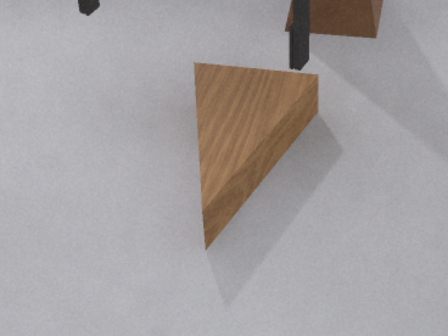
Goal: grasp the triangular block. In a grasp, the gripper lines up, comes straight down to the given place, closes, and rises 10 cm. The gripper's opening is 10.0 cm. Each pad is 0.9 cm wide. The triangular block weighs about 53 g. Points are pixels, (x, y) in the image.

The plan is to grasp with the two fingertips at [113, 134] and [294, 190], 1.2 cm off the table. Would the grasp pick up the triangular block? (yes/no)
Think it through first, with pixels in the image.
Way in: clear.
The fingers overlap it by 1.3 cm from their tips.
Width at the pads: 2.7 cm
Once gripped, the pads press on it about 15° from head-on.
Weight: about 53 g
Center of mass: [240, 129], 3.0 cm horizontally from the middle of where it's gripped
The pads can hold that.
Answer: yes
